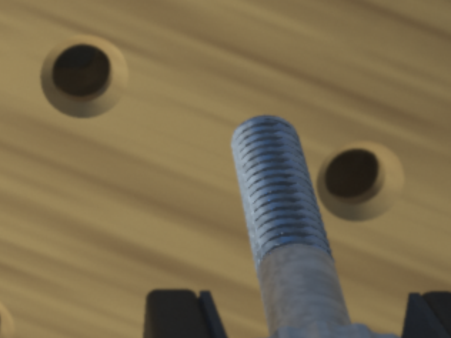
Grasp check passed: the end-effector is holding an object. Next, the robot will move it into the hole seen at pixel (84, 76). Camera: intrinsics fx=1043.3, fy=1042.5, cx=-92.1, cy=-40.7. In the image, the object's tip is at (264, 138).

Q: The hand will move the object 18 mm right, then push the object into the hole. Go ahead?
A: No. That move goes the wrong way. Swing the object's rear end 6° right and 19° up in the image, pivoting on its tip. Shift the object 18 mm left. Then push it straight in.
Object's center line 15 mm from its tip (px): (285, 228)
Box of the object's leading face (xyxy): [231, 113, 297, 163]
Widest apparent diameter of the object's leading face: 66 px
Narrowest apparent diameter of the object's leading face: 49 px
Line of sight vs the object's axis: 40°
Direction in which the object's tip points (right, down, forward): [0.14, -0.50, 0.85]
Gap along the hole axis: 25 mm
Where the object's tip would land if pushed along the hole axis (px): (212, 75)
